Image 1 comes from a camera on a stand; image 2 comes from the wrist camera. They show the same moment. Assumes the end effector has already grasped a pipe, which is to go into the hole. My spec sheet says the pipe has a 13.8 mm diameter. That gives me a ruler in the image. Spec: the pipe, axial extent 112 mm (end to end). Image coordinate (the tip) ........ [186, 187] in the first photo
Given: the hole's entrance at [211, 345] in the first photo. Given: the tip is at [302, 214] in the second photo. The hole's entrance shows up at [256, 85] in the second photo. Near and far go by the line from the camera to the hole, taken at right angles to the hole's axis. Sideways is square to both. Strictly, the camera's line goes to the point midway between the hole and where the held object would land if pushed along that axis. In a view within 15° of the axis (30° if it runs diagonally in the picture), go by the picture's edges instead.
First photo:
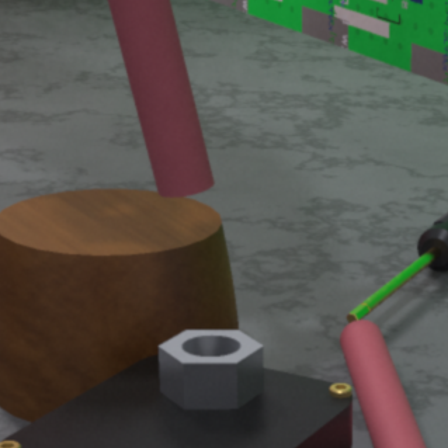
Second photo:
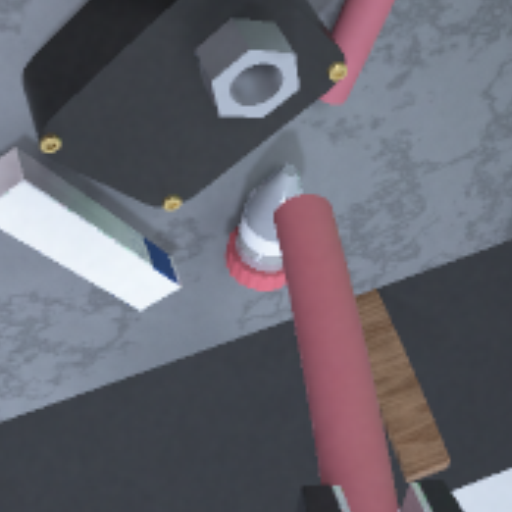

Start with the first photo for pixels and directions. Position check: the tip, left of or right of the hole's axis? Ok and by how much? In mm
left, 5.0 mm

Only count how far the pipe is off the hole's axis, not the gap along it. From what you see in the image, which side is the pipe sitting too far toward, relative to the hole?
The left

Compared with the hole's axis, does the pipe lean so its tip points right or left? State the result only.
right

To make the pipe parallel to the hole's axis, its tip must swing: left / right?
left
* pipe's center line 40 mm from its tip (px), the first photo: [146, 29]
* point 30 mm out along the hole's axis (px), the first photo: [208, 237]
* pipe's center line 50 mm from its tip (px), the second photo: [345, 412]
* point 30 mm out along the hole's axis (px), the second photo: [300, 169]
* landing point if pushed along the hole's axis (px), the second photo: [238, 86]
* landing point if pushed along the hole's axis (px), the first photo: [191, 347]

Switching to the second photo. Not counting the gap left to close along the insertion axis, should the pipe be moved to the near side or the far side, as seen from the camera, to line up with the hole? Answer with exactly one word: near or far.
far

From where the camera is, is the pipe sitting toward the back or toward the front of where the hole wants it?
front
